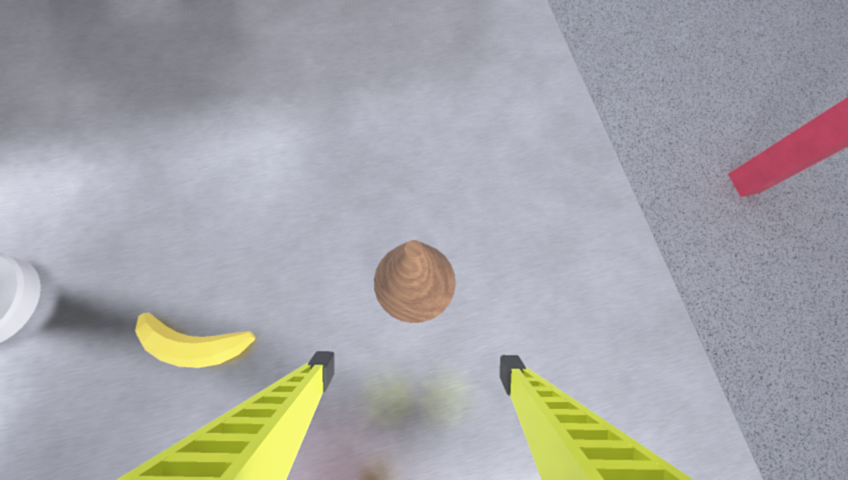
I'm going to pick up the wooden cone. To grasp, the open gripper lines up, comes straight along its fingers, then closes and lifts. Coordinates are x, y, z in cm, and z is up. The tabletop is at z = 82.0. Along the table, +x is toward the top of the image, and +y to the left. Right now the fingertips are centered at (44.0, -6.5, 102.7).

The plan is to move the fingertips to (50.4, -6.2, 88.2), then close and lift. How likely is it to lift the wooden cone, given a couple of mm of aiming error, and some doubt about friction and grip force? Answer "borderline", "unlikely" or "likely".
unlikely
